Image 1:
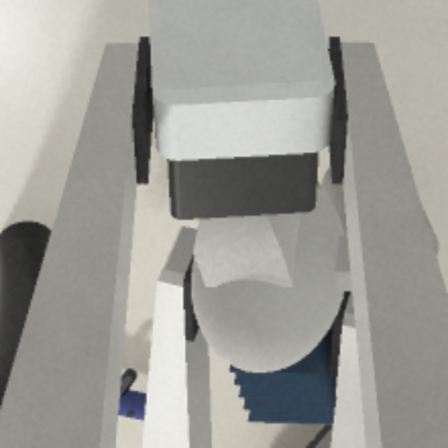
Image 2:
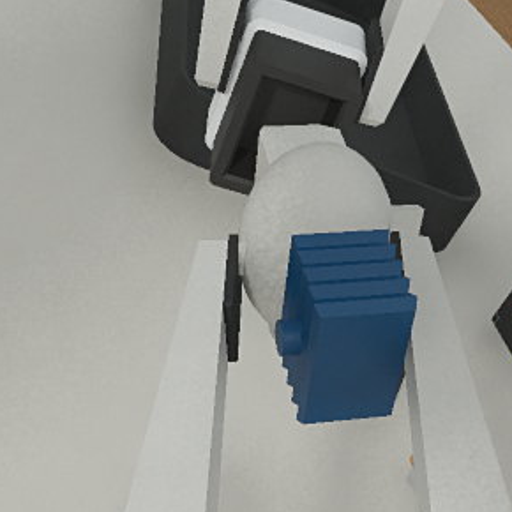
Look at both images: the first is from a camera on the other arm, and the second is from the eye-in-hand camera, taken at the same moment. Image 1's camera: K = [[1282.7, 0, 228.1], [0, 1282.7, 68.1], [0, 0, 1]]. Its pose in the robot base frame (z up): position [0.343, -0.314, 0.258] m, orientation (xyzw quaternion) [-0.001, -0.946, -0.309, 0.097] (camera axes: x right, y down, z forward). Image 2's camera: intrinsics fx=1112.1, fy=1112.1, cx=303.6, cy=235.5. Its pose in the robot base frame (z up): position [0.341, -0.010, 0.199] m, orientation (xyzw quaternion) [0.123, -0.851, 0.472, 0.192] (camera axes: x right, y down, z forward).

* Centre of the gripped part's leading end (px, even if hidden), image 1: [240, 175]
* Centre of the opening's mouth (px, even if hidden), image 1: [236, 147]
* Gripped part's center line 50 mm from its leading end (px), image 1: [300, 366]
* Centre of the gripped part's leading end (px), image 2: [287, 160]
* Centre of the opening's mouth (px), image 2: [283, 140]
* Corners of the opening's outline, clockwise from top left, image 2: [264, 79], [344, 104], [301, 197], [226, 175]
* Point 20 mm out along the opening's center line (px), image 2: [283, 205]
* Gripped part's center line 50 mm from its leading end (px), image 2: [356, 365]
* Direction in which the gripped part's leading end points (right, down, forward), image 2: [-0.21, -0.64, 0.73]
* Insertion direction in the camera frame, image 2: [-0.01, -0.62, 0.79]
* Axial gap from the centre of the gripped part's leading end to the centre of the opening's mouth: 6 mm
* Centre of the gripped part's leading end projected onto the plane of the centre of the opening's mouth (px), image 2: [287, 141]
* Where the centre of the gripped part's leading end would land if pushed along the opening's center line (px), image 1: [240, 147]

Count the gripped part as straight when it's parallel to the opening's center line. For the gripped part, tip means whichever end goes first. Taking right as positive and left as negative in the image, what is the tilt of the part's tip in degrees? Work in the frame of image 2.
-12°

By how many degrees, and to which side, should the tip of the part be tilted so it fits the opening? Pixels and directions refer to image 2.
12° to the right

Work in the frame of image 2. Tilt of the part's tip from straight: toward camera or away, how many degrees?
Toward, 3°

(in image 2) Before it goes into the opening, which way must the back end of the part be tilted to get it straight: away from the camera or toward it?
The back end must be tilted 3° toward the camera.

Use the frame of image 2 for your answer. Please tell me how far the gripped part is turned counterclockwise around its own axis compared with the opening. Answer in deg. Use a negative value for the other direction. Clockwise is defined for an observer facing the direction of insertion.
14

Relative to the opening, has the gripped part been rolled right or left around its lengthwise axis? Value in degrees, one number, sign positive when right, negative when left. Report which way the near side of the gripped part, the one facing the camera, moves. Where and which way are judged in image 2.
-14

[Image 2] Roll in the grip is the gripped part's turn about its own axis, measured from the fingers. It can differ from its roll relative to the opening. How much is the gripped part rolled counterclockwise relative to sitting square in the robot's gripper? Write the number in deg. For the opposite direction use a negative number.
-7
